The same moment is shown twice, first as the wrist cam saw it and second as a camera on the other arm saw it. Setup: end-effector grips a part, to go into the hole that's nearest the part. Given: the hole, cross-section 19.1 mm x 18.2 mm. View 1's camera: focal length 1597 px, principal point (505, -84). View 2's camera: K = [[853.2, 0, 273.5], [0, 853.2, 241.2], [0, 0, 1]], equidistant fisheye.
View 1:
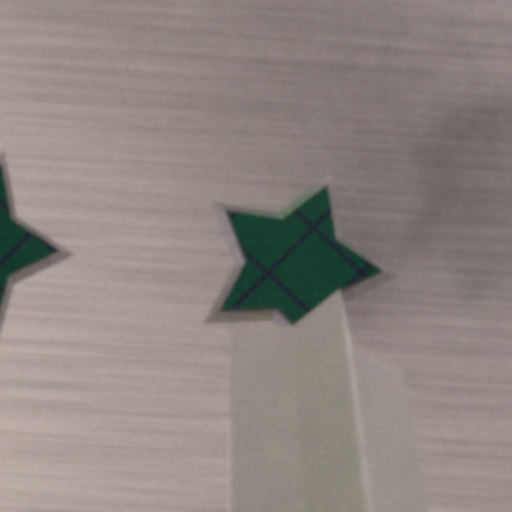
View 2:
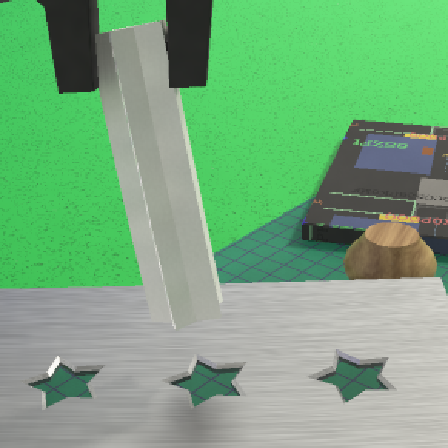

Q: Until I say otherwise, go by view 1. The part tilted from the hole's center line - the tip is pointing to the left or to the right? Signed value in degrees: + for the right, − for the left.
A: -11.2
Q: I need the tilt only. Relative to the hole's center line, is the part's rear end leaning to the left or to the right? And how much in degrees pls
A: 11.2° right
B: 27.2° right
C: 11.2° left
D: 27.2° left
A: A
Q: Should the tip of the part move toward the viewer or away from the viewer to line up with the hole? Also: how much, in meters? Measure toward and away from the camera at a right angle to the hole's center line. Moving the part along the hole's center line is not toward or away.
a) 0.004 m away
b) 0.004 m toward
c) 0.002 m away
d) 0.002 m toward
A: b
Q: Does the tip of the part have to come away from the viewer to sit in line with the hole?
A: No
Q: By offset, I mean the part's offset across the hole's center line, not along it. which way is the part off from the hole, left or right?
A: right
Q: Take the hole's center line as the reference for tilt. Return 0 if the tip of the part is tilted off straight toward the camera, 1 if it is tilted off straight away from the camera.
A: 0
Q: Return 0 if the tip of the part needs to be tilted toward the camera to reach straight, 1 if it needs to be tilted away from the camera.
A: 1
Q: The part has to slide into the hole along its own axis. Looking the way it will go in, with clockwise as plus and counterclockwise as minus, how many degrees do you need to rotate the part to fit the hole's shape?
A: +1.5°
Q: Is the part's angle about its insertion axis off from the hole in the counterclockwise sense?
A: Yes.
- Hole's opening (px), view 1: (293, 268)
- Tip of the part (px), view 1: (307, 369)
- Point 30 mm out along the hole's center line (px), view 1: (257, 374)
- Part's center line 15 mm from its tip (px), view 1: (314, 461)
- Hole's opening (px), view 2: (208, 379)
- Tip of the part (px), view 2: (190, 314)
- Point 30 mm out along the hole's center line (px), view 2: (200, 273)
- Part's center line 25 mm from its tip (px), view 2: (168, 215)
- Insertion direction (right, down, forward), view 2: [0.02, 0.88, 0.47]
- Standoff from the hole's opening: 0.016 m
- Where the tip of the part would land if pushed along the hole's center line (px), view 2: (195, 367)
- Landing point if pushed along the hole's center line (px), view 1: (321, 314)
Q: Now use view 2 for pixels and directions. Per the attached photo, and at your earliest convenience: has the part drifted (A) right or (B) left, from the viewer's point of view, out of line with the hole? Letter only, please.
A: B
